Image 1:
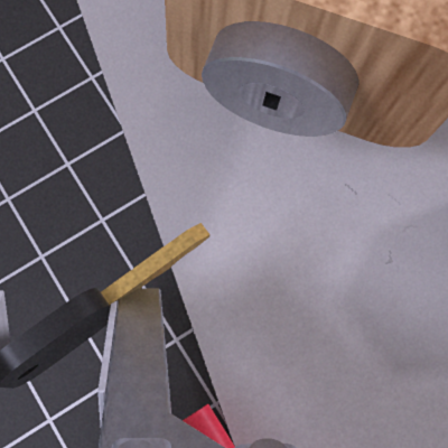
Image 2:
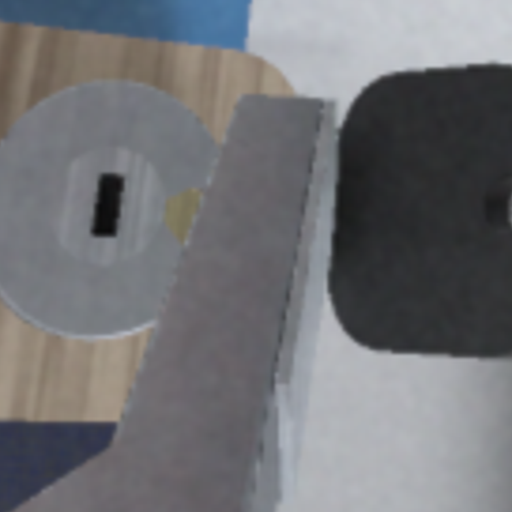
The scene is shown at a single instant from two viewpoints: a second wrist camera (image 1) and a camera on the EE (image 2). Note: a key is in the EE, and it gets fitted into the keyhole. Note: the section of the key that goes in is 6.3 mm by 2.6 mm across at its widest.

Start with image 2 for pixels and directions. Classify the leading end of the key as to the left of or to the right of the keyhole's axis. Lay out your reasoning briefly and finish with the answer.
Tip at [175, 211], keyhole at [108, 204]
Gap along the axis ≈ 26.9 mm
Pushed straight in, it lands at [129, 226]
Its miss has a component of 23.0 px right
Scale that way ≈ 9.29 px/mm
Offset = 23.0 / 9.29 = 2.5 mm
Final answer: Right
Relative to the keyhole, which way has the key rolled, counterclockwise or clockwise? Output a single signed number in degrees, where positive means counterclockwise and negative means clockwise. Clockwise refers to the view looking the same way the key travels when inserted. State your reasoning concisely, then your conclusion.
Across its tip, its midline runs from [174, 222] to [176, 200]
Matched to the keyhole, that would run from [174, 222] to [176, 200]
So it's rolled about 0°
Final answer: 0
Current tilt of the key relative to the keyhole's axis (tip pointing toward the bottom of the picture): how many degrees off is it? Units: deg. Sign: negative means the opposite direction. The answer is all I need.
-1
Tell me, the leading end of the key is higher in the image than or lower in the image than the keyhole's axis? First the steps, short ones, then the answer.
Tip at [175, 211], keyhole at [108, 204]
Gap along the axis ≈ 26.9 mm
Pushed straight in, it lands at [129, 226]
Its miss has a component of 21.1 px toward the bottom of the picture
Scale that way ≈ 9.67 px/mm
Offset = 21.1 / 9.67 = 2.2 mm
Final answer: Lower
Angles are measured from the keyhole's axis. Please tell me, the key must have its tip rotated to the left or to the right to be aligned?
To the right.
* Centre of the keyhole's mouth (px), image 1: [271, 101]
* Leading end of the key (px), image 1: [205, 229]
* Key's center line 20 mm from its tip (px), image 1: [108, 300]
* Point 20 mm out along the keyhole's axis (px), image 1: [233, 201]
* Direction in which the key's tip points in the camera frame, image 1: [0.81, -0.58, 0.14]
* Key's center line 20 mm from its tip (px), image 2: [343, 208]
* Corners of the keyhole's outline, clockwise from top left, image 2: [99, 172], [125, 174], [116, 237], [90, 235]
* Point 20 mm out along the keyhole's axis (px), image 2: [137, 191]
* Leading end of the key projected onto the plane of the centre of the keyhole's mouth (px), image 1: [259, 91]
